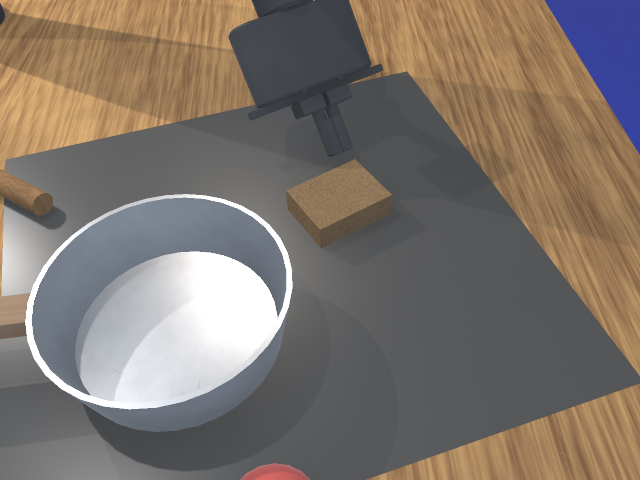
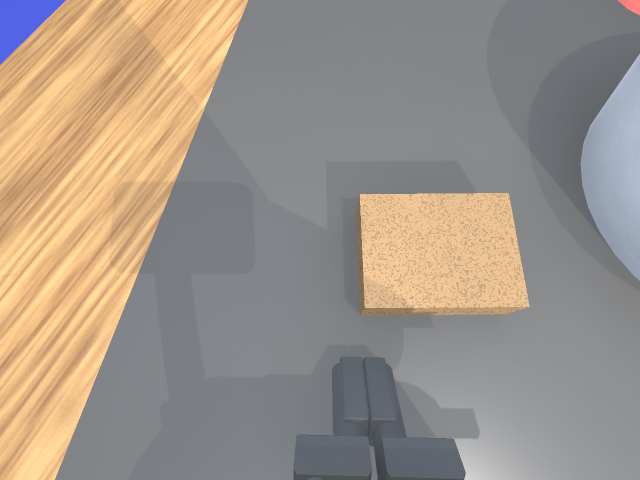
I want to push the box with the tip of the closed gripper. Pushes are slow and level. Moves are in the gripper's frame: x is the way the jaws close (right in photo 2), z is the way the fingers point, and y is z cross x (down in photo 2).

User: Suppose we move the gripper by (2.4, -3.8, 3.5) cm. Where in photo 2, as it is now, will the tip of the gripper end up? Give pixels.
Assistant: (414, 246)

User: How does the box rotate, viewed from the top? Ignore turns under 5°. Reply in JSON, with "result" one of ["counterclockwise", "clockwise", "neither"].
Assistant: {"result": "clockwise"}

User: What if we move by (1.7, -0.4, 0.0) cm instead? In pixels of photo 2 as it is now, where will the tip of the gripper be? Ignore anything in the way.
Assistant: (406, 362)
